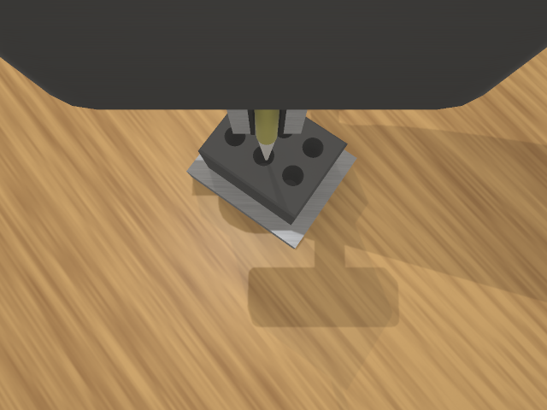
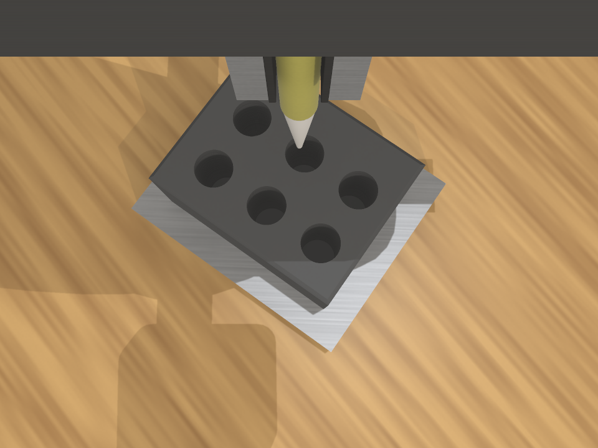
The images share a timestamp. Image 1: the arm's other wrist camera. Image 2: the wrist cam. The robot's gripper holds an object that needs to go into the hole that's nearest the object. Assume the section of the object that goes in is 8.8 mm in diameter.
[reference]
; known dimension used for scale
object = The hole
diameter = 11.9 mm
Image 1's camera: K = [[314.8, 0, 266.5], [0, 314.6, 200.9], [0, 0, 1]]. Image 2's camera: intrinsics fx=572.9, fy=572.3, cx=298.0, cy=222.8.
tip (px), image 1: (266, 158)
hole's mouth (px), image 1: (263, 155)
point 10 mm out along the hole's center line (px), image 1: (263, 149)
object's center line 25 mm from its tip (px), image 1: (266, 142)
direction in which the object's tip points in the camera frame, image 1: [0.00, 0.18, 0.98]
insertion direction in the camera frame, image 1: [0.00, 0.18, 0.98]
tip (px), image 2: (299, 145)
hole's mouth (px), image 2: (304, 153)
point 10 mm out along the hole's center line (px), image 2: (304, 143)
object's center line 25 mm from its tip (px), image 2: (299, 115)
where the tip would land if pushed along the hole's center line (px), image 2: (299, 146)
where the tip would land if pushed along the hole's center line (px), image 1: (266, 159)

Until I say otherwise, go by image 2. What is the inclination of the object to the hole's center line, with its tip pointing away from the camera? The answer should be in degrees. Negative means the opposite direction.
0

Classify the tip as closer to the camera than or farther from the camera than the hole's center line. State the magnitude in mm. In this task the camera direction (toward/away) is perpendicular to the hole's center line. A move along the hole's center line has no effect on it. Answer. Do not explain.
2.1 mm farther

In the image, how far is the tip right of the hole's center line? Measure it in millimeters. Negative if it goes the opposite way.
-1.6

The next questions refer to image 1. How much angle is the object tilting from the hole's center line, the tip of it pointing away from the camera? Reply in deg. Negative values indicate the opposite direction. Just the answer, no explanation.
0

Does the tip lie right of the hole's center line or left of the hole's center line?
right

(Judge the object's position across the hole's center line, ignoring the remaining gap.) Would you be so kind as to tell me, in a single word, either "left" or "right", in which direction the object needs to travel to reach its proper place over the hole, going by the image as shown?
left
